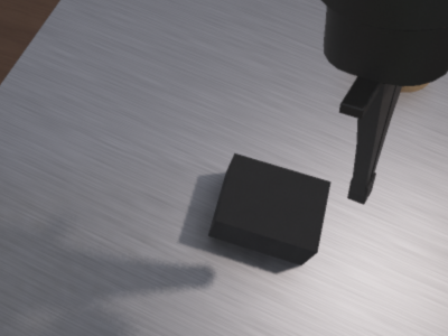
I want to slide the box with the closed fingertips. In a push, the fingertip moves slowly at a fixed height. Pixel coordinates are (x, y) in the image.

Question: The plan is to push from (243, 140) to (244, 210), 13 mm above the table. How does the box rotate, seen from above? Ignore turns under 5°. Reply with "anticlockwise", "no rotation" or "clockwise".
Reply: anticlockwise

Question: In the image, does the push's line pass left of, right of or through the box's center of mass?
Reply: Left of it
